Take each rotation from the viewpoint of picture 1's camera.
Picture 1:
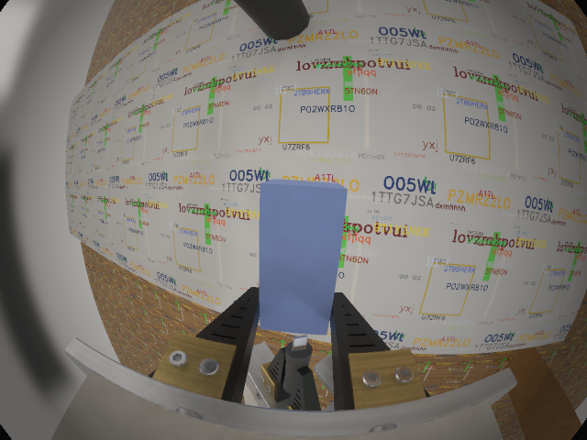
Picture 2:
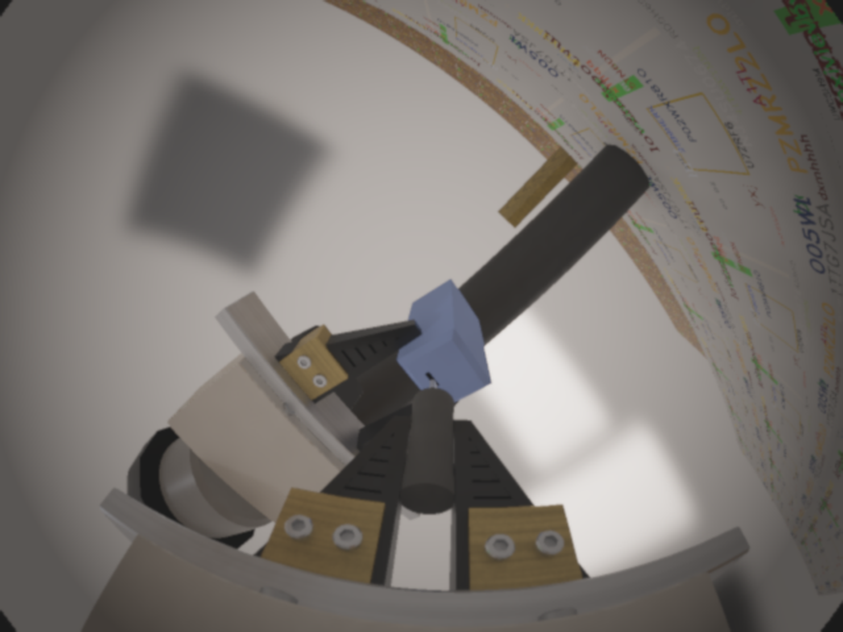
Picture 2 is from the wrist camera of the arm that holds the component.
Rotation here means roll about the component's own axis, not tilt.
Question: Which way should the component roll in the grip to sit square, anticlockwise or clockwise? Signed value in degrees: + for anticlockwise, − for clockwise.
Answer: 14.2
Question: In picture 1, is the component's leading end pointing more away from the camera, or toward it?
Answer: toward
